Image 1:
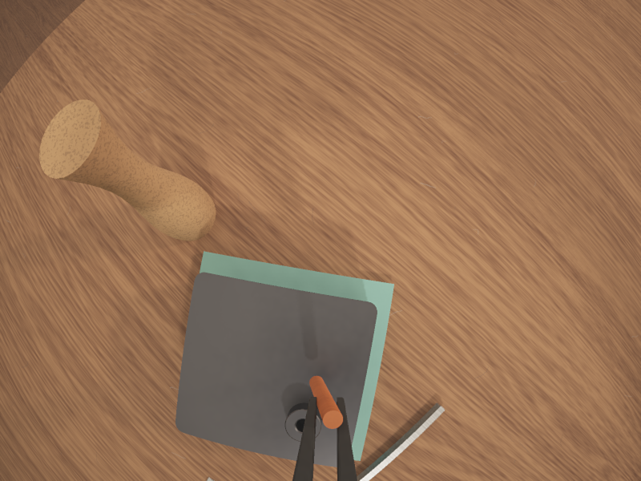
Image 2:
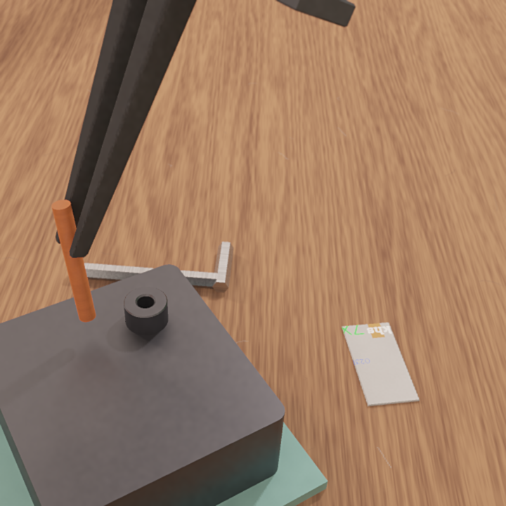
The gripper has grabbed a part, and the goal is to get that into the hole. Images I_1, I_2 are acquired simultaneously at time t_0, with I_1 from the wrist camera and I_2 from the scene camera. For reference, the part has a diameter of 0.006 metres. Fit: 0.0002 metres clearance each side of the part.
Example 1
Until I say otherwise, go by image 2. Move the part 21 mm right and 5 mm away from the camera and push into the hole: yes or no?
No. Swing the part's tail end 4 degrees right and 7 degrees toward the camera, pivoting on its tip. Then make that move, and guide it straight in.
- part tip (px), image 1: (316, 382)
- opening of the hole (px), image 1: (302, 426)
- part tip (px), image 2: (87, 316)
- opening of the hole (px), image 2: (145, 301)
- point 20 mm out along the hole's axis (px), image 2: (142, 260)
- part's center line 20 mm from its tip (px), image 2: (76, 271)
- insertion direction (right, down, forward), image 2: [-0.05, 0.75, 0.66]
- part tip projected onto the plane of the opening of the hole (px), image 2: (87, 317)
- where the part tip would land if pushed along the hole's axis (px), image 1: (316, 382)
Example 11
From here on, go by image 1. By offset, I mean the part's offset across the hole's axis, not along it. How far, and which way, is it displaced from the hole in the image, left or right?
2 mm right
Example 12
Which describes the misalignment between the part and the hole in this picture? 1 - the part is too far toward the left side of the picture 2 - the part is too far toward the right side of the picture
2
